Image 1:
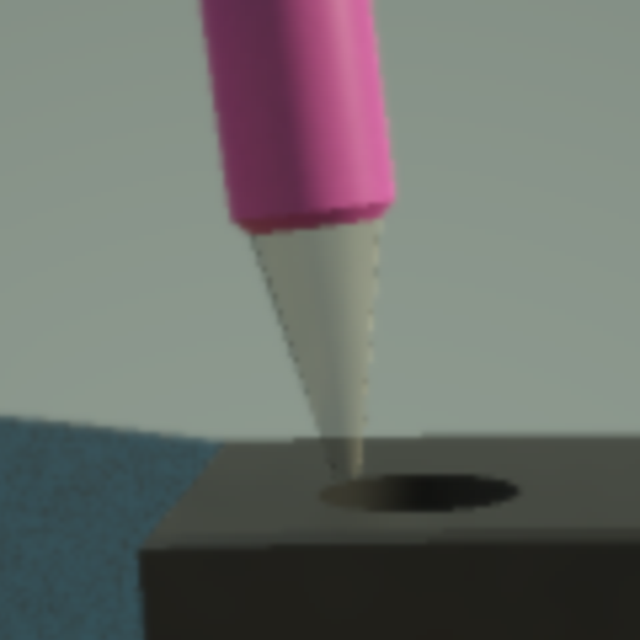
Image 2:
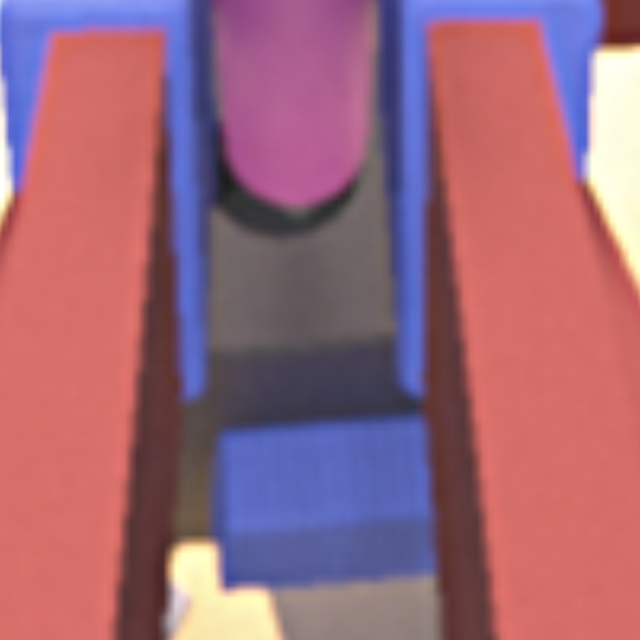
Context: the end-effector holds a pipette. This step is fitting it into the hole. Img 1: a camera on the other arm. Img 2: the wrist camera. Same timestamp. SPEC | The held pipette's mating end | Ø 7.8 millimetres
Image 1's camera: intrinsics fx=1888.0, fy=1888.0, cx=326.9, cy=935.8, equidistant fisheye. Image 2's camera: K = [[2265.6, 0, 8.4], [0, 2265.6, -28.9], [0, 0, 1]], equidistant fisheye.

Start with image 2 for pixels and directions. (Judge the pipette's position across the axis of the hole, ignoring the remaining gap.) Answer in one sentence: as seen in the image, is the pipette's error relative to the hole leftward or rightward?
Its error is rightward.
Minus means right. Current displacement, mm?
-1 mm
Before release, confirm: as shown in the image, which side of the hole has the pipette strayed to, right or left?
Right
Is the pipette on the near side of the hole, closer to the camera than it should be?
Yes
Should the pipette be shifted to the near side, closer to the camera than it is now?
No
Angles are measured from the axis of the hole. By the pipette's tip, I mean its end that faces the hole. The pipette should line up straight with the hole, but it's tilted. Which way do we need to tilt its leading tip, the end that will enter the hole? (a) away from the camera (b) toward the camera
b
